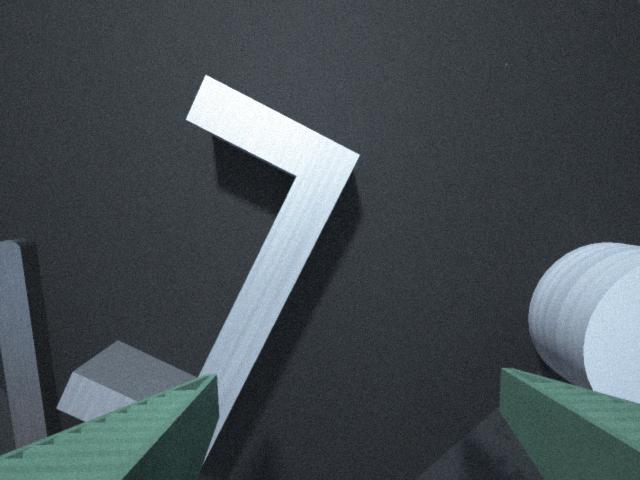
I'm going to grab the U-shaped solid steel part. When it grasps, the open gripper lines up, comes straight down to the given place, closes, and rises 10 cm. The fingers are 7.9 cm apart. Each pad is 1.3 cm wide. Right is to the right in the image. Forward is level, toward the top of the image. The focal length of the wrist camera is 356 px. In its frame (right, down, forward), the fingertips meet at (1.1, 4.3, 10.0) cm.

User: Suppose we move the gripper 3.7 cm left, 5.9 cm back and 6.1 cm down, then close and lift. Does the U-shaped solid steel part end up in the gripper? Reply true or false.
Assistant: false

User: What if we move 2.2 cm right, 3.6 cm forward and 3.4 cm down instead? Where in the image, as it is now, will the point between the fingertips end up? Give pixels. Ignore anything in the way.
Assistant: (411, 250)

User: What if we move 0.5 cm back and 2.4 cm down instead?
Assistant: (351, 369)
